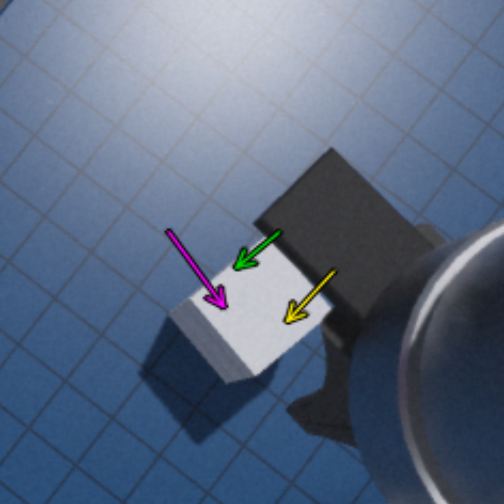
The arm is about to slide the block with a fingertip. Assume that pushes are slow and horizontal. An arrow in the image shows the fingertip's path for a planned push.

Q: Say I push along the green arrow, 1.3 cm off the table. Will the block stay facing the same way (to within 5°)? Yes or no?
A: No
